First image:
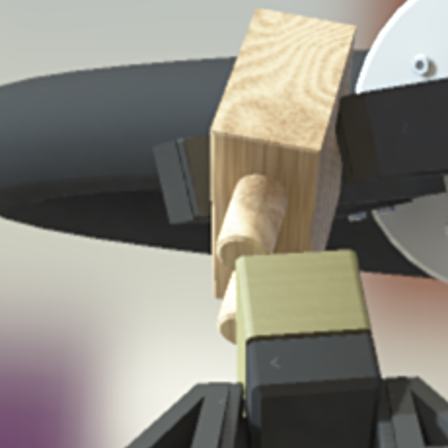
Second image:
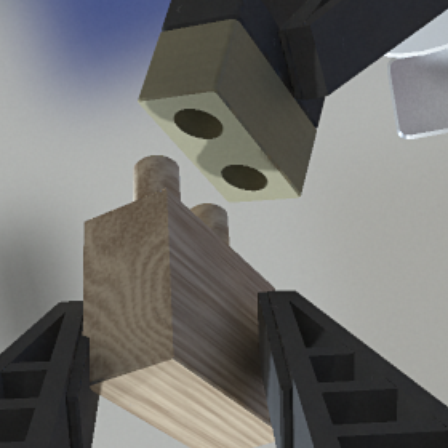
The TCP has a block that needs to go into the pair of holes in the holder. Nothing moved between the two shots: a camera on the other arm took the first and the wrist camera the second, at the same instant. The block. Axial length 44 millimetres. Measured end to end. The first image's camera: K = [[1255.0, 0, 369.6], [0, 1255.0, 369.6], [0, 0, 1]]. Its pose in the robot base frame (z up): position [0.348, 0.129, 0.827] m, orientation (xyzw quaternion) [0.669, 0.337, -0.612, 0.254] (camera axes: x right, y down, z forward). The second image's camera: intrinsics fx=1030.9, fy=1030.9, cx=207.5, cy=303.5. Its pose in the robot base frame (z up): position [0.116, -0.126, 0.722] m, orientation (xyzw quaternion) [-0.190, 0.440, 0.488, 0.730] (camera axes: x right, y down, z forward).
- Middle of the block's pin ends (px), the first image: (241, 296)
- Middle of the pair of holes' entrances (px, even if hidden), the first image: (292, 333)
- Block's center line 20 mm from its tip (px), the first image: (270, 203)
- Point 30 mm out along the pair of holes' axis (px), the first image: (271, 194)
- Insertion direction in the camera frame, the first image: [0.15, 0.76, -0.63]
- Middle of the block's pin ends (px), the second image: (182, 191)
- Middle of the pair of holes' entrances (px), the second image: (222, 152)
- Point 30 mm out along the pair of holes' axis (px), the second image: (179, 301)
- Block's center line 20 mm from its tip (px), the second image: (186, 285)
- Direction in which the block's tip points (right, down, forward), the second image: [-0.05, -0.86, 0.50]
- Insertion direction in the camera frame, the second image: [0.25, -0.89, 0.38]
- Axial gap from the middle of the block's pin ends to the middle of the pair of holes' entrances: 7.4 mm
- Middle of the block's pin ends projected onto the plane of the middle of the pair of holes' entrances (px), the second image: (192, 156)
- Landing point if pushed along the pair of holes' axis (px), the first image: (246, 333)

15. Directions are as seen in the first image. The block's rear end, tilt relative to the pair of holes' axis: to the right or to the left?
Right

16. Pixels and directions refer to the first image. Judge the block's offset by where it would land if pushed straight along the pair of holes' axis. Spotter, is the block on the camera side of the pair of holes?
Yes

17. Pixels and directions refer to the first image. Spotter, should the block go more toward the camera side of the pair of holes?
No

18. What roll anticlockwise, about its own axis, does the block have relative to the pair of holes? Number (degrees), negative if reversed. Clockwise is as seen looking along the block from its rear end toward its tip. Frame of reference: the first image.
1

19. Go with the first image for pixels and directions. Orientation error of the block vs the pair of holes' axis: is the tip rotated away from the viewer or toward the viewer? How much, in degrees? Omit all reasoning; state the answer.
0°

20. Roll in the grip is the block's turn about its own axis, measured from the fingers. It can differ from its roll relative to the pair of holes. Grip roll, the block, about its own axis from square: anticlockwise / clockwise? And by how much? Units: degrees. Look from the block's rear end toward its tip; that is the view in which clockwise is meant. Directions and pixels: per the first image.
Anticlockwise, 30°

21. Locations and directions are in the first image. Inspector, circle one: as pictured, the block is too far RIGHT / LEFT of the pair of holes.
Left

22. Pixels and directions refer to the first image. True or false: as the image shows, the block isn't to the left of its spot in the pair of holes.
False
